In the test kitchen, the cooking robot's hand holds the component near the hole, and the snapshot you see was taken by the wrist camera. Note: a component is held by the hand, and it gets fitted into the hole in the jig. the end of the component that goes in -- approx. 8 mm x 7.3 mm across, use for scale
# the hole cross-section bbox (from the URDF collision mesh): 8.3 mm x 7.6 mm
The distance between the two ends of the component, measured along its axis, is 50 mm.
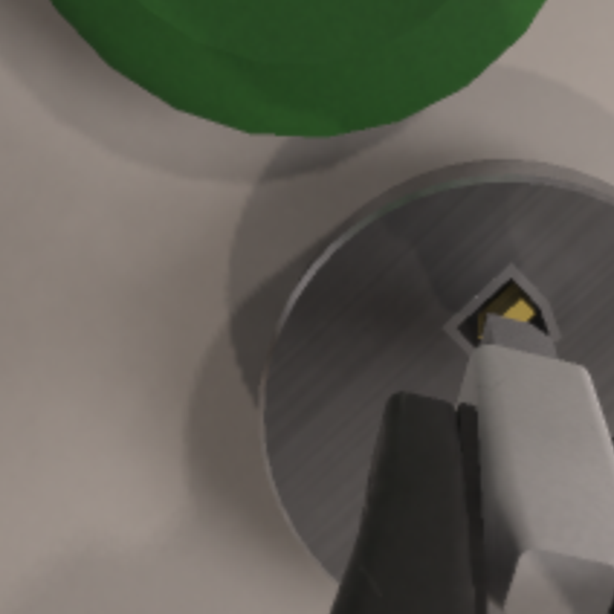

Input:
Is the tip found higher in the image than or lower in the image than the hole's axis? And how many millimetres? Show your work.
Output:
Tip at (511, 355), hole at (506, 327)
Gap along the axis ≈ 7.8 mm
Pushed straight in, it lands at (509, 337)
Its miss has a component of 10.6 px toward the bottom of the picture
Scale that way ≈ 8.84 px/mm
Offset = 10.6 / 8.84 = 1.2 mm
Answer: lower, 1.2 mm

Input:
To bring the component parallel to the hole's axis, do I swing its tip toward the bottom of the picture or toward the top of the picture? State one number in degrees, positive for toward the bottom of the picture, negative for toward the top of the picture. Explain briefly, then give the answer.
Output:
Tip at (511, 355)
50 mm back along its center line: (561, 590)
If it were straight, that would be at (533, 520)
The difference has a component of 72.2 px toward the bottom of the picture
At about 12.43 px/mm, that's 72.2 / 12.43 = 5.8 mm
Its rear end leans asin(5.8 / 50) = 7° that way, so its tip points toward the top of the picture
Answer: +7

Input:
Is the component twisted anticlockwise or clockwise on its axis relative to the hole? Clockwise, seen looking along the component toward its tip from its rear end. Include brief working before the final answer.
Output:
Across its tip, its midline runs from (478, 347) to (544, 362)
Matched to the hole, that would run from (488, 331) to (534, 378)
So it's rolled about 32° anticlockwise
Answer: anticlockwise

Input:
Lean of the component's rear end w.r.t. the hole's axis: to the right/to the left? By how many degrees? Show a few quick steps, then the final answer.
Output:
Tip at (511, 355)
50 mm back along its center line: (561, 590)
If it were straight, that would be at (533, 520)
The difference has a component of 29.6 px to the right
At about 13.37 px/mm, that's 29.6 / 13.37 = 2.2 mm
Its rear end leans asin(2.2 / 50) = 3° that way, so its tip points to the left
Answer: right, 3°

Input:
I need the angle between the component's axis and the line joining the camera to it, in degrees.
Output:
21°

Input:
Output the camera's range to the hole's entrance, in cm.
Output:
16.7 cm

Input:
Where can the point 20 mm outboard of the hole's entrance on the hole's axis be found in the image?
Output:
(512, 373)

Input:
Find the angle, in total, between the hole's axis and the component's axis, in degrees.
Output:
7°
